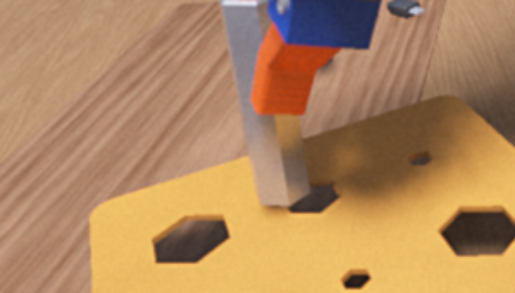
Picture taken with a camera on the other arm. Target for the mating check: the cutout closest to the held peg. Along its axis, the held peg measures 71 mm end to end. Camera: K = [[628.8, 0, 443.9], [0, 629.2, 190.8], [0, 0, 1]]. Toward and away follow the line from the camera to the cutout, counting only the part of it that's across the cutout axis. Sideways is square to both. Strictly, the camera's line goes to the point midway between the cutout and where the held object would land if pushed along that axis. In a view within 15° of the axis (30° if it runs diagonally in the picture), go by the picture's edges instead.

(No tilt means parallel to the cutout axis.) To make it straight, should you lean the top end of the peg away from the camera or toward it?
toward

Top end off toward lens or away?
away

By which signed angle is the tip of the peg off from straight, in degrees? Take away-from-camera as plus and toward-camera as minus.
-3.3°

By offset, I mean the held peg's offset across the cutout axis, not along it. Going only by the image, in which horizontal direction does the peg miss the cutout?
Leftward

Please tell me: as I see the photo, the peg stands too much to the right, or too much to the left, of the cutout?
Too much to the left

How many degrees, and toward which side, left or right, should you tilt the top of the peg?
6.4 degrees, left

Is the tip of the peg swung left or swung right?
It's swung left.

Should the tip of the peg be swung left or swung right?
It should be swung right.
